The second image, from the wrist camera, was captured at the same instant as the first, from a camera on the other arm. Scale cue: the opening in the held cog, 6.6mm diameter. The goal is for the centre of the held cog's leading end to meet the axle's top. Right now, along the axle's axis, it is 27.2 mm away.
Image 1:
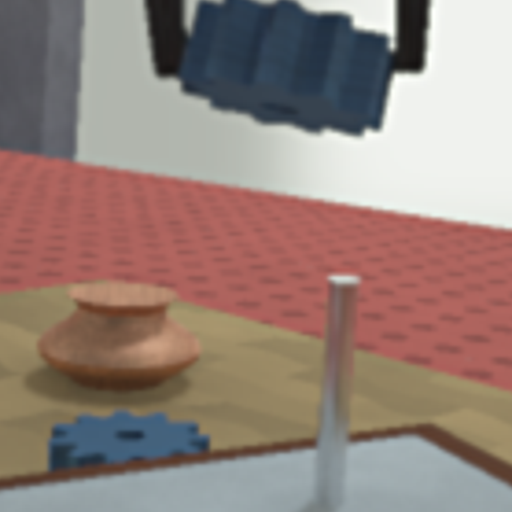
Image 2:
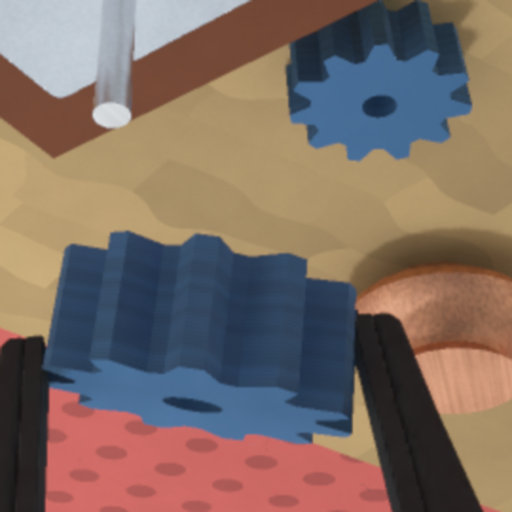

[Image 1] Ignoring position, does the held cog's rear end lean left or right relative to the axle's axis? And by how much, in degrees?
8 degrees right

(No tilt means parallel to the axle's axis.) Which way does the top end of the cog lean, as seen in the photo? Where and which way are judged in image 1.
Right

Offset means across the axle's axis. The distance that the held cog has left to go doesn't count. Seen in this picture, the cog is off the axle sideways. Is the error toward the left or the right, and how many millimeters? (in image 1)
Toward the left, 12.5 mm

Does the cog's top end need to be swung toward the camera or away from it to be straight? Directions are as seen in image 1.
The top end needs to be swung toward the camera.

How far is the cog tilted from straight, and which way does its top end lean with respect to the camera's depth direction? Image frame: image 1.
15 degrees, top end away from the camera
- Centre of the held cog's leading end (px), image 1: (279, 108)
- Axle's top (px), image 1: (343, 279)
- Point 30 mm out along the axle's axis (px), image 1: (356, 96)
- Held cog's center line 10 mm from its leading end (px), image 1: (292, 50)
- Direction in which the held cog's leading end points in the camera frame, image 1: [-0.21, 0.96, -0.20]
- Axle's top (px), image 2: (111, 115)
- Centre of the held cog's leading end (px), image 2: (206, 285)
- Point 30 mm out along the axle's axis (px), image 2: (98, 310)
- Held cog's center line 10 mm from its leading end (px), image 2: (196, 372)
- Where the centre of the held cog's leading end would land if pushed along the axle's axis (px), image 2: (204, 108)
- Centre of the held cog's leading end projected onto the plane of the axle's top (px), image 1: (268, 274)

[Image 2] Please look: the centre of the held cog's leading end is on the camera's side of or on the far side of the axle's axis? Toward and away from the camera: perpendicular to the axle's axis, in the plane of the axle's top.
Camera's side

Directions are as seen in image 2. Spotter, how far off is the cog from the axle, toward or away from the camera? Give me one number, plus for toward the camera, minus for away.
+2.2 mm

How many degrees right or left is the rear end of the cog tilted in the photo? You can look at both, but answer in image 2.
6° left.

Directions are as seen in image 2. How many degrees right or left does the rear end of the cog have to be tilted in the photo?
6° right.
